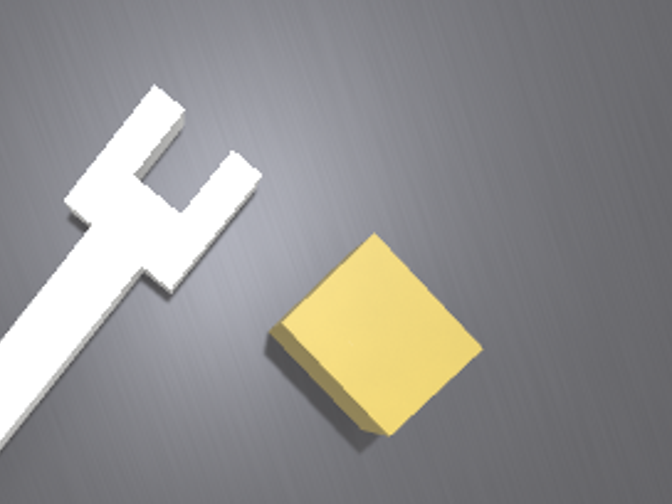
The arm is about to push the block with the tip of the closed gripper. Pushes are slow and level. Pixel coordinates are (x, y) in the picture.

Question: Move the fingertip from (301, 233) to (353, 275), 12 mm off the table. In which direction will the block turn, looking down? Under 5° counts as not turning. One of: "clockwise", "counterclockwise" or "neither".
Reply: clockwise
